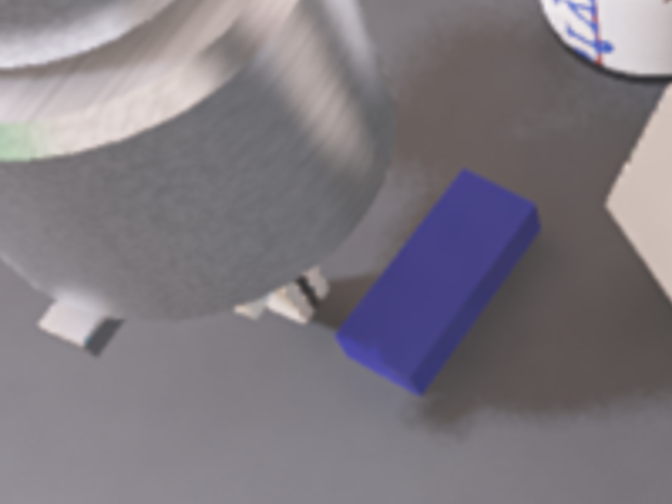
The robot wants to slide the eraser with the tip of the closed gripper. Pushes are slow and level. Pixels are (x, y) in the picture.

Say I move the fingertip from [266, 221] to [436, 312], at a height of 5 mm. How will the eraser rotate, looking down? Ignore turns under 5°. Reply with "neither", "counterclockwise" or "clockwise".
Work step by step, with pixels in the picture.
In the picture, it goes mostly right.
The center of mass is at [442, 280].
The push's line passes below the center of mass.
Pushing right, below the center of mass, turns it counterclockwise.
Answer: counterclockwise
